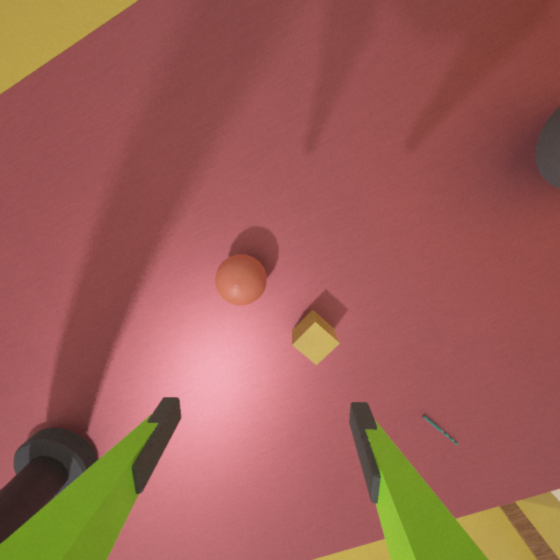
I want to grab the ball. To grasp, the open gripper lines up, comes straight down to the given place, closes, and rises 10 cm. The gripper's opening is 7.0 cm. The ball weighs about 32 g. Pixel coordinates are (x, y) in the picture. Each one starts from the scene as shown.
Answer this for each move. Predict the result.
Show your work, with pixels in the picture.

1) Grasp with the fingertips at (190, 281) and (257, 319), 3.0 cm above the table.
Way in: clear.
The fingers overlap it by 0.7 cm from their tips.
They only catch its edge, so the first finger pushes it aside.
Answer: A finger catches its edge, and pushes it aside.

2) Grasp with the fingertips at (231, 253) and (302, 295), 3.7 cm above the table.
Way in: clear.
The fingers overlap it by 0.3 cm from their tips.
They only catch its edge, so the first finger pushes it aside.
Answer: A finger catches its edge, and pushes it aside.

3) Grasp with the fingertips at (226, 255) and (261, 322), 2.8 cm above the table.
Way in: clear.
The fingers overlap it by 1.9 cm from their tips.
Width at the pads: 4.5 cm
Once gripped, the pads press on it about 10° from head-on.
Weight: about 32 g
Center of mass: (241, 279), 0.0 cm horizontally from the middle of where it's gripped
The pads can hold that.
Answer: It's held firmly, and lifts cleanly.

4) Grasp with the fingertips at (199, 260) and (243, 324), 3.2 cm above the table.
Way in: clear.
The fingers overlap it by 0.9 cm from their tips.
They meet a corner or a slope.
That's too steep for friction to hold.
Answer: It slips out as the fingers close.

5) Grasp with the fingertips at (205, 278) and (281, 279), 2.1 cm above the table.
Way in: clear.
The fingers overlap it by 2.6 cm from their tips.
Width at the pads: 4.6 cm
Once gripped, the pads press on it head-on.
Weight: about 32 g
Center of mass: (241, 279), 0.0 cm horizontally from the middle of where it's gripped
The pads can hold that.
Answer: It's held firmly, and lifts cleanly.
